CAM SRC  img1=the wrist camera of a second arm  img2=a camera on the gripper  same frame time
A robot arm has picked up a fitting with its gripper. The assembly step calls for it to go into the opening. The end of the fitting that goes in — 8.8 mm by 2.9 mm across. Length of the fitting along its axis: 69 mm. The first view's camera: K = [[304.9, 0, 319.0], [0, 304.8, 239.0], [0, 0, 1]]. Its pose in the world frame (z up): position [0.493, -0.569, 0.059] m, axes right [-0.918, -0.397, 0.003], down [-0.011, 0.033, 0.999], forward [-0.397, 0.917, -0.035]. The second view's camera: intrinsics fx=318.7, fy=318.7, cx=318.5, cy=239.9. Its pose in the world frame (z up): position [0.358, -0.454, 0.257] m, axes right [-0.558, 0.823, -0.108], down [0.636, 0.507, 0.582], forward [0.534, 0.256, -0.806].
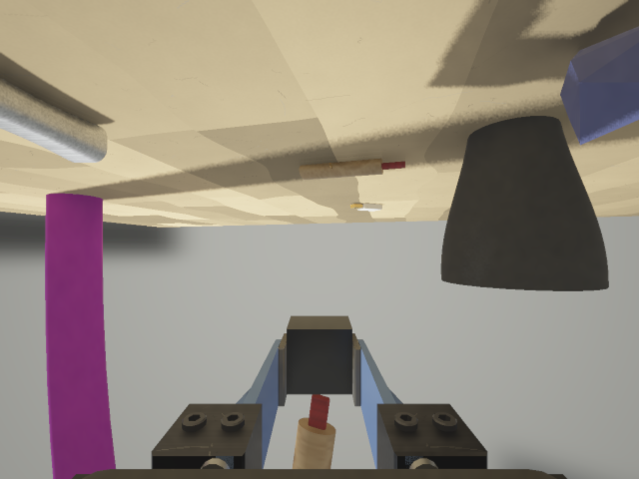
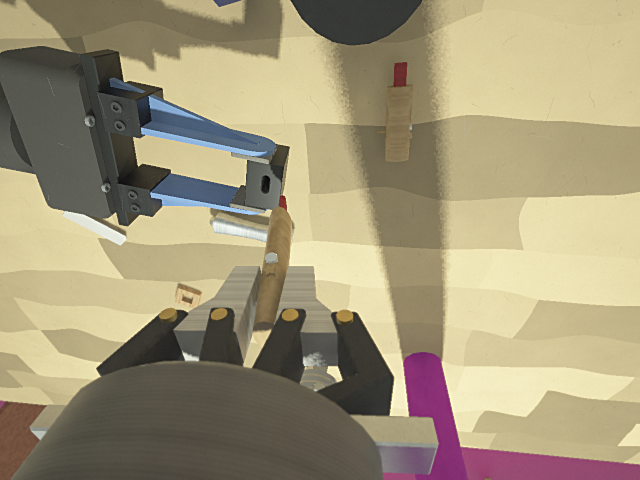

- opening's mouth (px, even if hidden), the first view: [322, 382]
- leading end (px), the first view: [320, 396]
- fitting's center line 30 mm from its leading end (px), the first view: [312, 455]
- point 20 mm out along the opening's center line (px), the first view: [322, 427]
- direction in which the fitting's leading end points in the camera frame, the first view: [0.13, -0.99, -0.11]
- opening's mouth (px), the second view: [265, 184]
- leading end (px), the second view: [283, 202]
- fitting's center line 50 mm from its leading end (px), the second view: [273, 288]
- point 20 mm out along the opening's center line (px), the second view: [258, 205]
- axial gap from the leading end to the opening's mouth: 12 mm
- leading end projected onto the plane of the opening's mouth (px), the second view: [286, 189]
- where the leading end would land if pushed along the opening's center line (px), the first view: [320, 370]
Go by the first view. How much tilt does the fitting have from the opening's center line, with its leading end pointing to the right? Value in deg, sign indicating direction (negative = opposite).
7
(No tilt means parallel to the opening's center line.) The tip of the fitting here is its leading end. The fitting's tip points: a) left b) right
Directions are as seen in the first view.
b
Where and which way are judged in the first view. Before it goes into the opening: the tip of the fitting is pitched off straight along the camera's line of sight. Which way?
Toward the lens
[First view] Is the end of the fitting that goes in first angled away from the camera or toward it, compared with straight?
toward
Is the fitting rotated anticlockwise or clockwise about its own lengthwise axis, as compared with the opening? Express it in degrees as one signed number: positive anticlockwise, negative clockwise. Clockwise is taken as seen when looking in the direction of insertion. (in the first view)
14
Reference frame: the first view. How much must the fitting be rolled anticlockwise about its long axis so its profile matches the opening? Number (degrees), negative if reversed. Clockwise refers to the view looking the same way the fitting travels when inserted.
-14
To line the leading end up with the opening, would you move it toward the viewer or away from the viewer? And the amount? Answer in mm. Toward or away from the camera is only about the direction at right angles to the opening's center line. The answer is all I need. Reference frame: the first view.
toward, 11 mm
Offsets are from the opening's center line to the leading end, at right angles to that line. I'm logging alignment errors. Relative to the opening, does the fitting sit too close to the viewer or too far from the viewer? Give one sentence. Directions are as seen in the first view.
It sits too far from the viewer.
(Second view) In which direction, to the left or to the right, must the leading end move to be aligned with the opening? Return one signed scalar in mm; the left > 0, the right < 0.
11
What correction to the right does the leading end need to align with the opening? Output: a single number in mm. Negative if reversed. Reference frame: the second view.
-11
